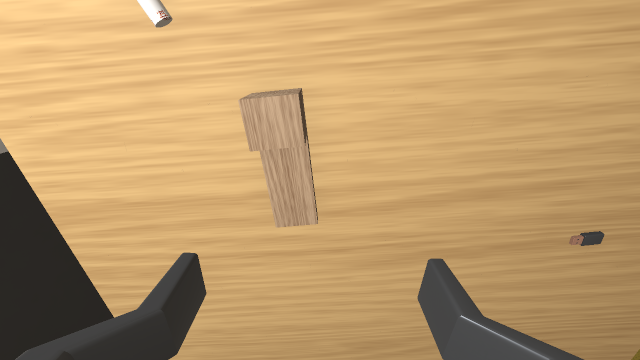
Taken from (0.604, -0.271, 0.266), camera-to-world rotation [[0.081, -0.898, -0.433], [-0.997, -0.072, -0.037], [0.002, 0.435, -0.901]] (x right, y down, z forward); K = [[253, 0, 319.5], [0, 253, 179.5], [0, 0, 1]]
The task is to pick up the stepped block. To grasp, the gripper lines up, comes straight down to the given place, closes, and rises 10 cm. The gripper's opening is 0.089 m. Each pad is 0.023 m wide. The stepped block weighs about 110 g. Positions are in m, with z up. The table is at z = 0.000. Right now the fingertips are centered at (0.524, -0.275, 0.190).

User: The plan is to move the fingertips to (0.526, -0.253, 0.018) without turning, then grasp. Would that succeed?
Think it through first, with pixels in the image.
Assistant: Open fingertips: (250, 140) and (338, 143)
Their height above the table: 0.018 m
Way in: clear.
The fingers overlap it by 0.028 m from their tips.
Width at the pads: 0.050 m
Once gripped, the pads press on it head-on.
Weight: about 110 g
Center of mass: (283, 149), 0.013 m horizontally from the middle of where it's gripped
The pads can hold that.
Answer: Yes
